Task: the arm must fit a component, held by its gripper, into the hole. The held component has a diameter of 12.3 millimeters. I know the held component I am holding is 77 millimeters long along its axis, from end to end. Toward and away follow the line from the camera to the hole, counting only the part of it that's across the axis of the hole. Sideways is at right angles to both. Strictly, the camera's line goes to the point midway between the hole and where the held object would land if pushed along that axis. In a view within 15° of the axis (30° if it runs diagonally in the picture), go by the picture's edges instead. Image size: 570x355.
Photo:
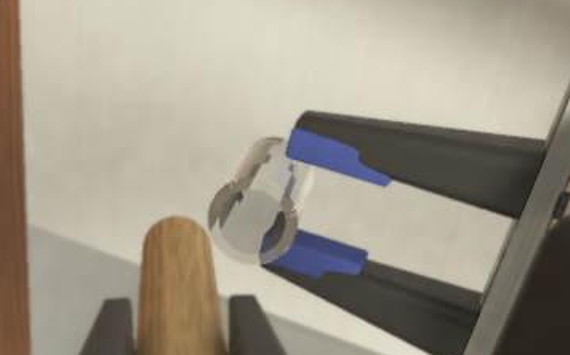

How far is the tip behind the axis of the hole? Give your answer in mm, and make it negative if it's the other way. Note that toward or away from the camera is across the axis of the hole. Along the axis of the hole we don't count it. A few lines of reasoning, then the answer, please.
Tip at x=176, y=249, hole at x=252, y=222
Gap along the axis ≈ 11.5 mm
Pushed straight in, it lands at x=189, y=229
Its miss has a component of 36.4 px away from the viewer
Scale that way ≈ 5.07 px/mm
Offset = 36.4 / 5.07 = 7.2 mm
Answer: 7.2
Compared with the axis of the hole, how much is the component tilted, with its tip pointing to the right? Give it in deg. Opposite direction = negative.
-10
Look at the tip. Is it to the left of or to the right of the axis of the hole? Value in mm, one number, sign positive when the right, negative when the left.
-9.6
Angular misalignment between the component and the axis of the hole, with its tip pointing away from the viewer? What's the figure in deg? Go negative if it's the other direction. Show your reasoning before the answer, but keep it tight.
Tip at x=176, y=249
30 mm back along its center line: x=179, y=309
If it were straight, that would be at x=133, y=317
The difference has a component of 27.0 px toward the viewer
At about 5.91 px/mm, that's 27.0 / 5.91 = 4.6 mm
Its tail end leans asin(4.6 / 30) = 9° that way, so its tip points away from the viewer
Answer: 9
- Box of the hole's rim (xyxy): [219, 189, 285, 254]
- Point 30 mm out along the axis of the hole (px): x=223, y=282
